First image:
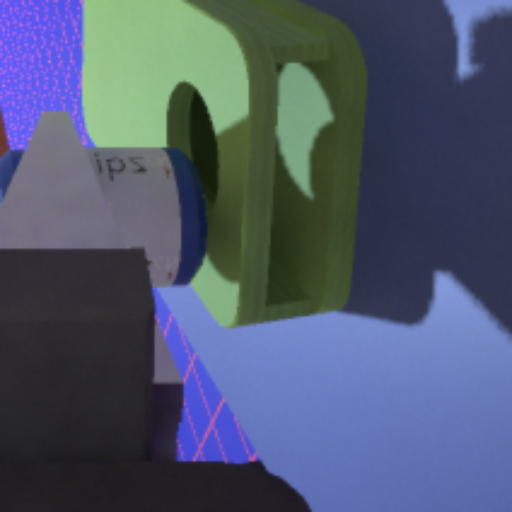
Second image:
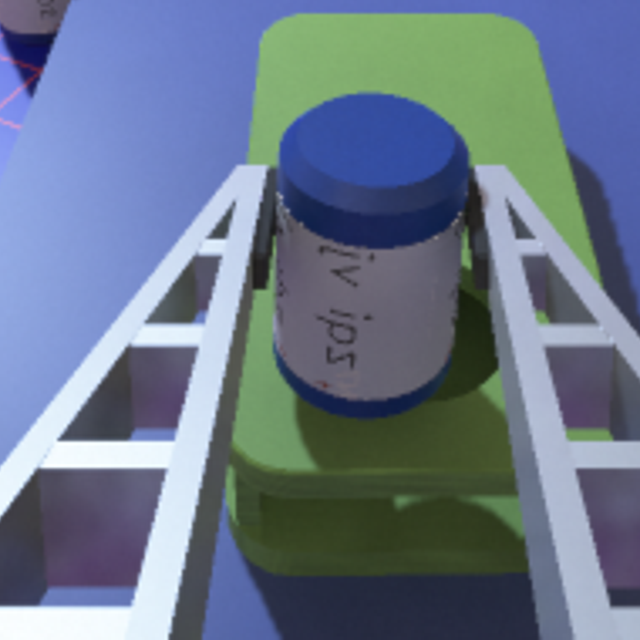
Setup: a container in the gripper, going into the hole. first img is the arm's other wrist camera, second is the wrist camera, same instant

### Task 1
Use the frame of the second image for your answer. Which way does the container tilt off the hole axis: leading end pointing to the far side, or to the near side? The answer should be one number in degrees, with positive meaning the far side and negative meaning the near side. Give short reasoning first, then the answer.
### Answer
If it were straight, the container would be seen about 39° from end-on
It's seen about 45° from end-on
Its back end leans 45 - 39 = 6° to the far side, so its leading end points to the near side
Final answer: -6
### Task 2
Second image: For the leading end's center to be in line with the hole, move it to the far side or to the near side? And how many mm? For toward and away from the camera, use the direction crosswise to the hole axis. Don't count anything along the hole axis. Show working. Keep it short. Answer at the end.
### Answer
The second image: leading end at (361, 356), hole at (422, 322)
The first image: leading end at (189, 214), hole at (190, 147)
Let g be the gap along the axis, d the offset away from the second image's camera, and s the offset to the right in the second image
s ≈ -7.7 mm
In the second image it looks -4.5 mm out along the axis: 0.65 g + 0.76 d + 0.03 s = -4.5
In the first image it looks 1.7 mm out along the axis: 0.93 g + 0.32 d - 0.19 s = 1.7
Solving: g = 3.1 mm, d = -8.3 mm
Final answer: 8.3 mm to the far side
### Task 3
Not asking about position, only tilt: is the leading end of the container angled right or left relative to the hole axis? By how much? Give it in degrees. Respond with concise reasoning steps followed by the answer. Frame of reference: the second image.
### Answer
Leading end at (361, 356)
30 mm back along its center line: (374, 157)
If it were straight, that would be at (365, 175)
The difference has a component of 7.0 px right
At about 8.59 px/mm, that's 7.0 / 8.59 = 0.8 mm
Its back end leans asin(0.8 / 30) = 2° that way, so its leading end points left
Final answer: 2° left
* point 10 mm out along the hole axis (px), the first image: (137, 153)
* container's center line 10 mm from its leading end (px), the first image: (132, 215)
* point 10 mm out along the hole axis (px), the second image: (425, 268)
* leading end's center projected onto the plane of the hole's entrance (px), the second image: (361, 373)
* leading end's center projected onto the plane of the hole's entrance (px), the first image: (206, 212)
